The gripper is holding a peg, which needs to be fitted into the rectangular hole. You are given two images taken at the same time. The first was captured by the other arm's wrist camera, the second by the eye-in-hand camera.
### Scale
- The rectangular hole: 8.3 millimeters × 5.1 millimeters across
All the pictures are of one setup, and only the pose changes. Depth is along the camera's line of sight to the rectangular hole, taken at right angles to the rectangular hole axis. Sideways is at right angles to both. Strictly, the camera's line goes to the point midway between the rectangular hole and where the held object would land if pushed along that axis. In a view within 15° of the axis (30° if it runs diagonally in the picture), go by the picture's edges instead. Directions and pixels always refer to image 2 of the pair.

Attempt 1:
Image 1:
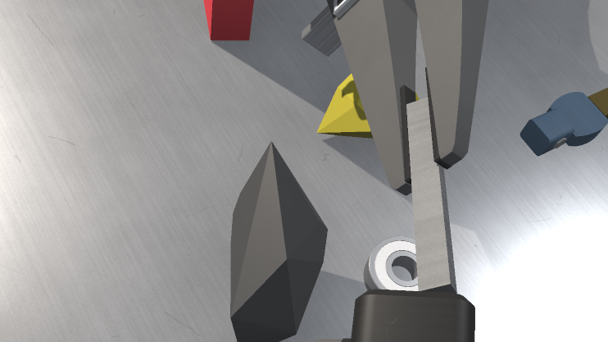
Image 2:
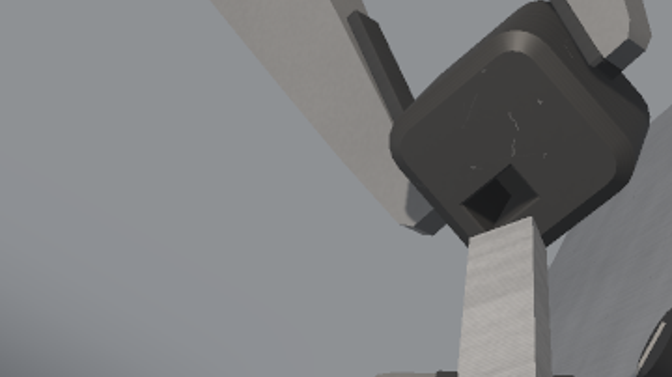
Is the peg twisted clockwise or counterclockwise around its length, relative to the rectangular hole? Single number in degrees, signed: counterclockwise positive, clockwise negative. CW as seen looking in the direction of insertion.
-20
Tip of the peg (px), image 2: [508, 244]

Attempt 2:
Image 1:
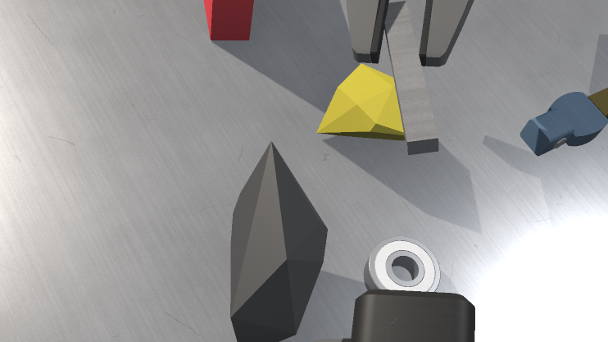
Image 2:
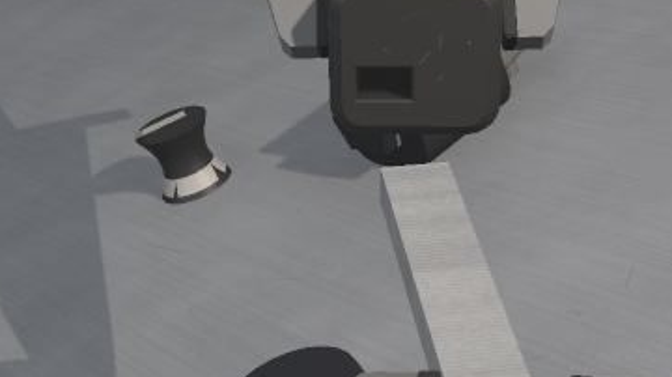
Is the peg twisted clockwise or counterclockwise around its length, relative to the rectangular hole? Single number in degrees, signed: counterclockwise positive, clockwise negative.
0
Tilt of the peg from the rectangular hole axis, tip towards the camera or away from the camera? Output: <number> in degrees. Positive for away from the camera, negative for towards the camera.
-10
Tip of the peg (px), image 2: [414, 182]

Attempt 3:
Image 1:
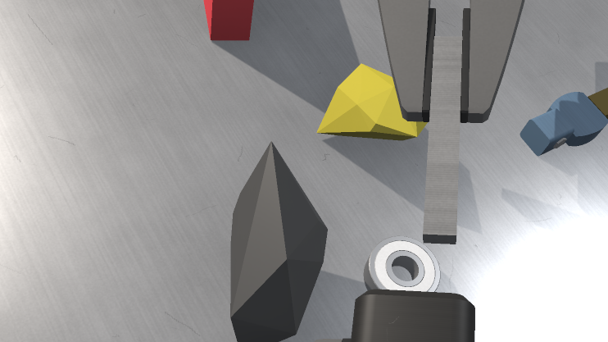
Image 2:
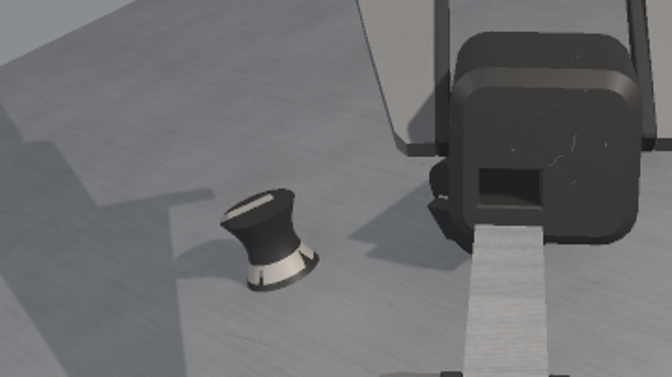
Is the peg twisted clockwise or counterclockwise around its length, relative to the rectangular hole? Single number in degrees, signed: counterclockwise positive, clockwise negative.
0
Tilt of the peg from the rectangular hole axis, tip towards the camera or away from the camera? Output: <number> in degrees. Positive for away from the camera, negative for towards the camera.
0
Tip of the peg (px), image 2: [508, 244]

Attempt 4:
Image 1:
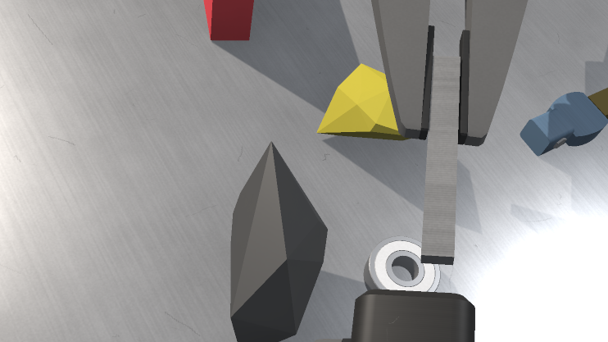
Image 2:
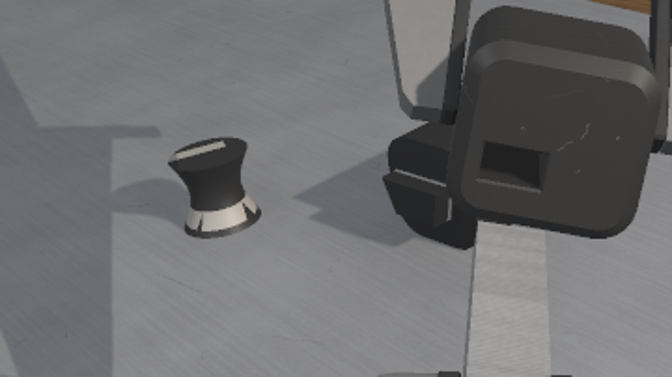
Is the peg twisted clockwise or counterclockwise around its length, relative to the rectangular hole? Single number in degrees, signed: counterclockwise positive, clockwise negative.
2
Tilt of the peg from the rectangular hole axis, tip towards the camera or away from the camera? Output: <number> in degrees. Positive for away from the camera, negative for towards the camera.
0
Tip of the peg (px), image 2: [508, 244]

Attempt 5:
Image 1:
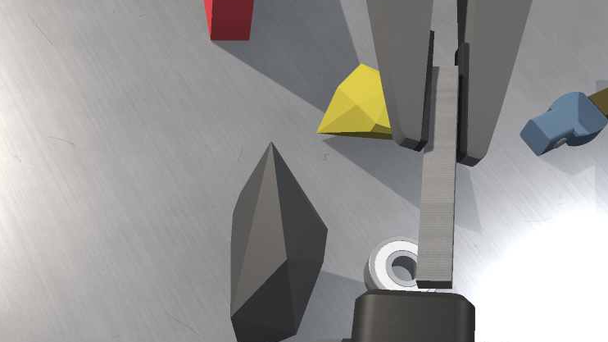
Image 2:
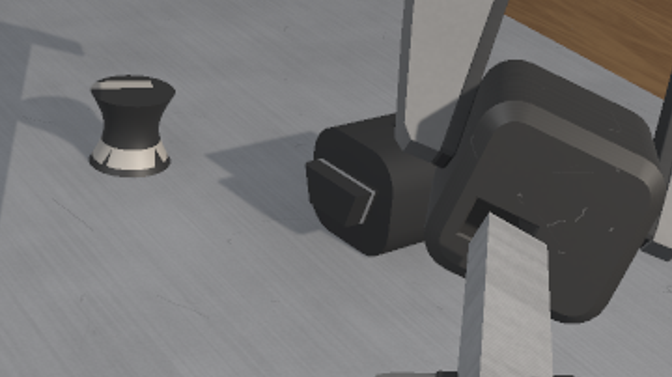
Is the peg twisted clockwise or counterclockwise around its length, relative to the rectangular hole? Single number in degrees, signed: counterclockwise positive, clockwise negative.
-5
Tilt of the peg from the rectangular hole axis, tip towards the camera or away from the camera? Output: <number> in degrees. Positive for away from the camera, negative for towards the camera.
0
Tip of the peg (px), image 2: [507, 244]

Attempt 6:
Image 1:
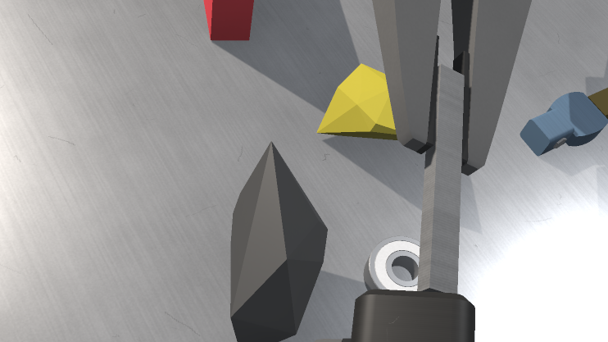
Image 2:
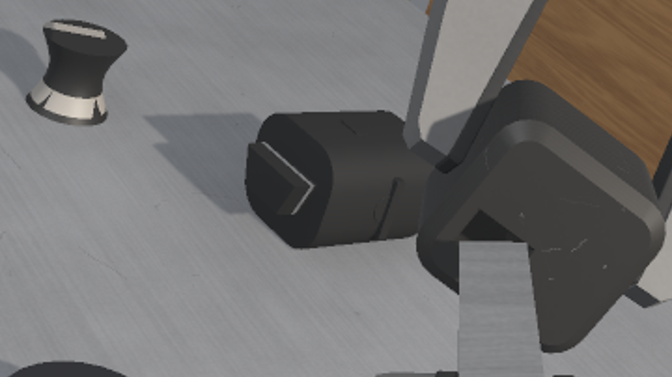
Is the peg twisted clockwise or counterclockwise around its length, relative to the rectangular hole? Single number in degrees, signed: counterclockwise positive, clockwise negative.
37
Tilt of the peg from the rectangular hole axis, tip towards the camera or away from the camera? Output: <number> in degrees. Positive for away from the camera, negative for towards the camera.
2
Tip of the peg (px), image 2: [492, 260]
